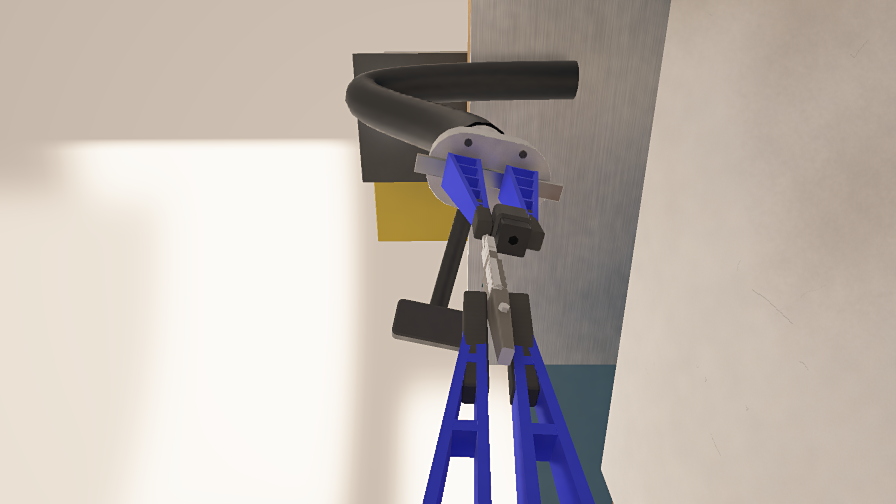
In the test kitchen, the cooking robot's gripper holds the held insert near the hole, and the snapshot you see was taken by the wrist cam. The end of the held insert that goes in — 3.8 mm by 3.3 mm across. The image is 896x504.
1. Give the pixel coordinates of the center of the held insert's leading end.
x=486, y=238

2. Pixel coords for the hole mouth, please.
x=513, y=240

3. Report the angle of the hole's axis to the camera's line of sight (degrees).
21

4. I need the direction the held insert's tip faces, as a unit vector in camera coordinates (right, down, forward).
[0.01, -0.42, 0.91]

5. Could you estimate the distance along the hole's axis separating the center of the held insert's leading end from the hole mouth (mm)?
0.3

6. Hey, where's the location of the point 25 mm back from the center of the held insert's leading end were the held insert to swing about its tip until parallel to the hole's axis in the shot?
x=491, y=263

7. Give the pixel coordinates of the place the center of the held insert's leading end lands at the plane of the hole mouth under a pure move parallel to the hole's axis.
x=486, y=238

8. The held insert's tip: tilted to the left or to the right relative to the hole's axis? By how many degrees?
1° right

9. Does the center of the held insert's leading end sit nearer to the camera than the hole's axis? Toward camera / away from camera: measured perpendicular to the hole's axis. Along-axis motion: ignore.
yes

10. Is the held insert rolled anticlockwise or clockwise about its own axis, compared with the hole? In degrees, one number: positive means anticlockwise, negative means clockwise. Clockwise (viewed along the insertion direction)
-1

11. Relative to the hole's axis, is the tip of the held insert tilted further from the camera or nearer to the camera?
nearer
